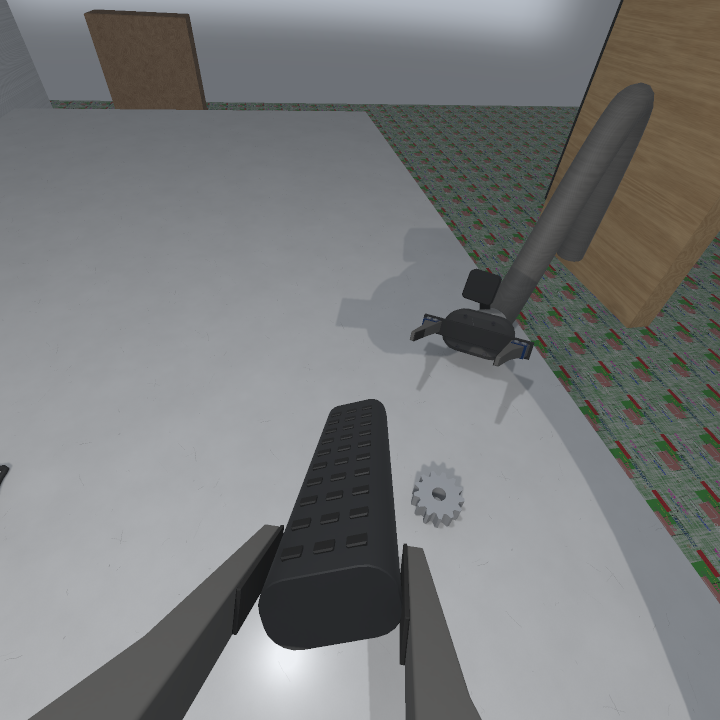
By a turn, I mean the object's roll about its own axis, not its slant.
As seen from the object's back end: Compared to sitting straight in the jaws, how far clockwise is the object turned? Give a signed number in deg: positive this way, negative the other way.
-18
